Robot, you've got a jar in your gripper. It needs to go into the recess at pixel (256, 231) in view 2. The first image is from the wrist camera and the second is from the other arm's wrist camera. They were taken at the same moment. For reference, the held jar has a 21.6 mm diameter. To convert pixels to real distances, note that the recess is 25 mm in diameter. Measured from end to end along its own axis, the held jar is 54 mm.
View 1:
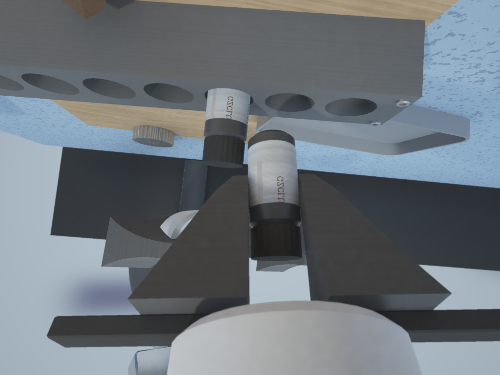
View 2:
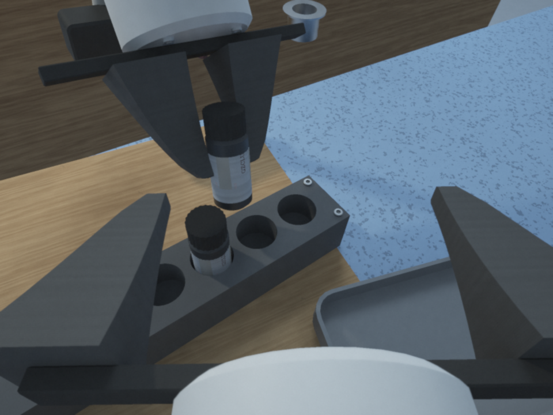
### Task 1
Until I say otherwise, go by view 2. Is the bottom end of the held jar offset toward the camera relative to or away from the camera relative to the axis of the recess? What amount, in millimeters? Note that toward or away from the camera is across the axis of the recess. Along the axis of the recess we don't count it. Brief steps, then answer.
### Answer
View 2: leading end at [233, 201], recess at [256, 231]
View 1: leading end at [271, 139], recess at [289, 103]
Let g be the gap along the axis, d the offset away from view 2's camera, and s the offset to the right in view 2
s ≈ -12.9 mm
In view 2 it looks 16.8 mm out along the axis: 0.57 g + 0.82 d + 0.04 s = 16.8
In view 1 it looks 16.4 mm out along the axis: 0.93 g - 0.29 d + 0.21 s = 16.4
Solving: g = 22.3 mm, d = 5.6 mm
Answer: away, 5.6 mm
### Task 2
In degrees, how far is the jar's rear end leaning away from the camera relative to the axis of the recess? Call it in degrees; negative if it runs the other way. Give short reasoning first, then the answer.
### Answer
If it were straight, the jar would be seen about 39° from end-on
It's seen about 55° from end-on
Its rear end leans 55 - 39 = 16° away from the camera, so its leading end points toward the camera
Answer: 16
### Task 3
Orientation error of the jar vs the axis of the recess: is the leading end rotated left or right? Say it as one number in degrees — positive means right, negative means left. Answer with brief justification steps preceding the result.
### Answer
Leading end at [233, 201]
50 mm back along its center line: [224, 116]
If it were straight, that would be at [228, 131]
The difference has a component of 4.6 px left
At about 2.14 px/mm, that's 4.6 / 2.14 = 2.1 mm
Its rear end leans asin(2.1 / 50) = 2° that way, so its leading end points right
Answer: 2
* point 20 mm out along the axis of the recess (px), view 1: [286, 141]
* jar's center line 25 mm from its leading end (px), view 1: [273, 190]
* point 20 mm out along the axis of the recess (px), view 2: [256, 211]
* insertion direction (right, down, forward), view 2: [-0.04, 0.62, 0.78]
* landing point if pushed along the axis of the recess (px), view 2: [235, 224]
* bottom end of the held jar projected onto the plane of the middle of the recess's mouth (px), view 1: [274, 92]
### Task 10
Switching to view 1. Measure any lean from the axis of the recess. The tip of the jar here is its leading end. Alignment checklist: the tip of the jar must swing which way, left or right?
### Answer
right
